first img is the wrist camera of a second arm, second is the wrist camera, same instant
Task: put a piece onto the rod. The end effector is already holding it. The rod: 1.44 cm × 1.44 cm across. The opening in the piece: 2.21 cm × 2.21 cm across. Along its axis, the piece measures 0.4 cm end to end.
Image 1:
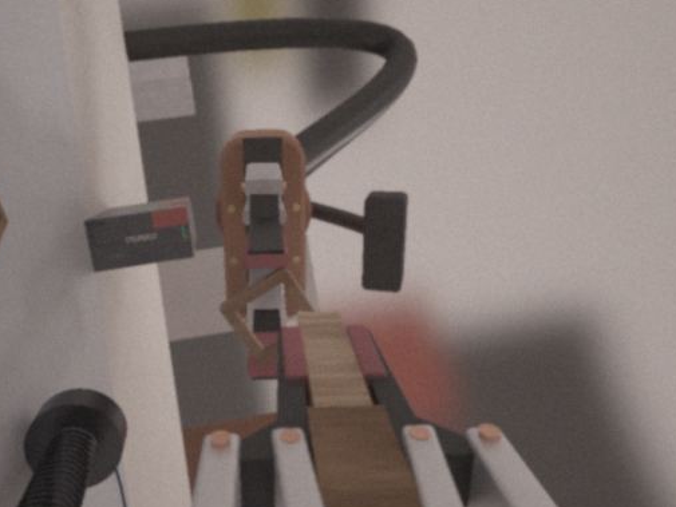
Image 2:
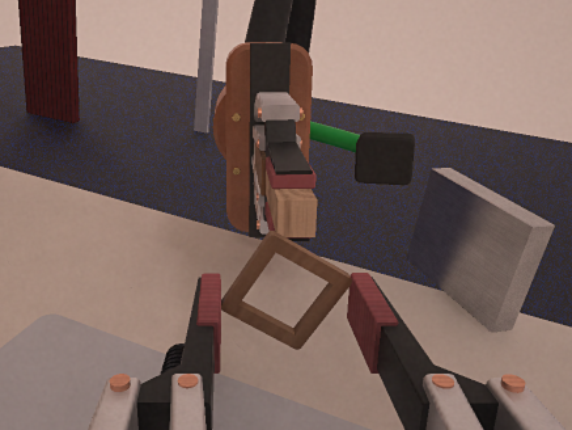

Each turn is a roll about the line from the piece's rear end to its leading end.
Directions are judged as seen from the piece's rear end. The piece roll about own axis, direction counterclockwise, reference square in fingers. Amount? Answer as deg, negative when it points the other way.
-32
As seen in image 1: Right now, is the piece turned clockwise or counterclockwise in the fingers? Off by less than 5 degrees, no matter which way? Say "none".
counterclockwise
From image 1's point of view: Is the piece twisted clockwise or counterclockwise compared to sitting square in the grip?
counterclockwise
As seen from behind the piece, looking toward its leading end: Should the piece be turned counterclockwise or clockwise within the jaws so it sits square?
counterclockwise
